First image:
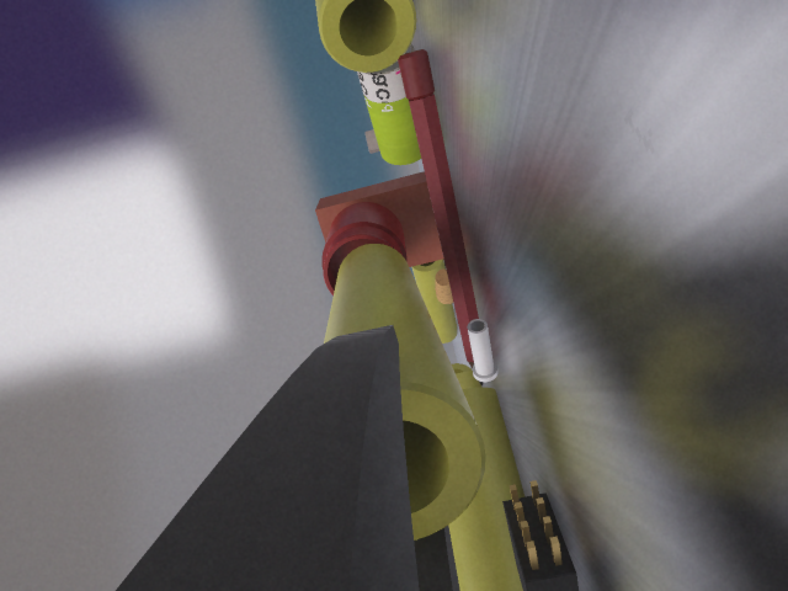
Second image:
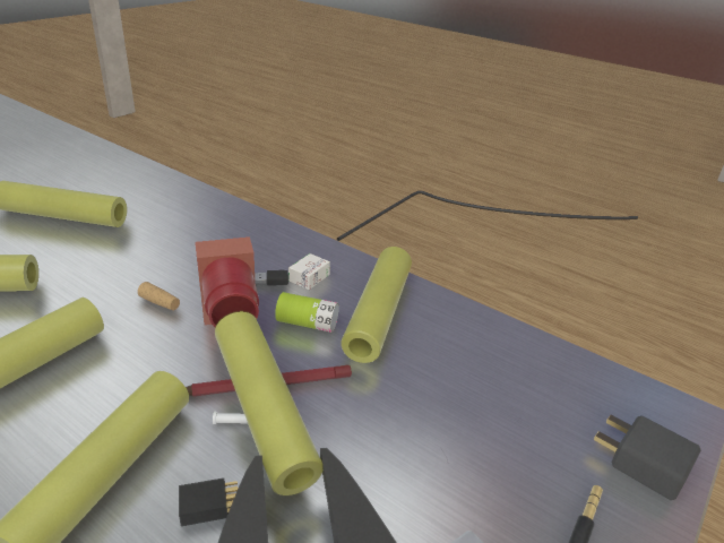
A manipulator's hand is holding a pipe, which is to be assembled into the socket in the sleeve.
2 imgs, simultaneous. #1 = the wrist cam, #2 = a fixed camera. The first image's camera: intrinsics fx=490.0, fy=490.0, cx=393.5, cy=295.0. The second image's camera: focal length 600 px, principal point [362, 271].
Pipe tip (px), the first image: [374, 279]
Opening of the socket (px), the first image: [363, 273]
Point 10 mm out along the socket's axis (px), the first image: [363, 281]
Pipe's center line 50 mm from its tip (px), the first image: [378, 314]
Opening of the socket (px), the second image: [234, 314]
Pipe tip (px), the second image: [236, 328]
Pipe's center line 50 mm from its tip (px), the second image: [255, 374]
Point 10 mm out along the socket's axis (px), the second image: [235, 322]
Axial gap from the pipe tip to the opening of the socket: 11 mm
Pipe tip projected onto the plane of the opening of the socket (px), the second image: [234, 319]
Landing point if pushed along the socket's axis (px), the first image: [374, 270]
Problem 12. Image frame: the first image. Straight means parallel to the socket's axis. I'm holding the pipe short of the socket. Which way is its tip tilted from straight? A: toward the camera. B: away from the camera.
B
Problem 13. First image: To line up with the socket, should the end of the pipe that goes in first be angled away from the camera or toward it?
toward
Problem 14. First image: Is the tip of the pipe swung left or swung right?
It's swung left.
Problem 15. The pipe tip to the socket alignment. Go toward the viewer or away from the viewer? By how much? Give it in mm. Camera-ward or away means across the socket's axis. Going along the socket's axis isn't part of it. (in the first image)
Away, 2 mm
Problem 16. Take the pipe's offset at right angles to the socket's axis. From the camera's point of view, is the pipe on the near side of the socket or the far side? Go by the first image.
The near side.
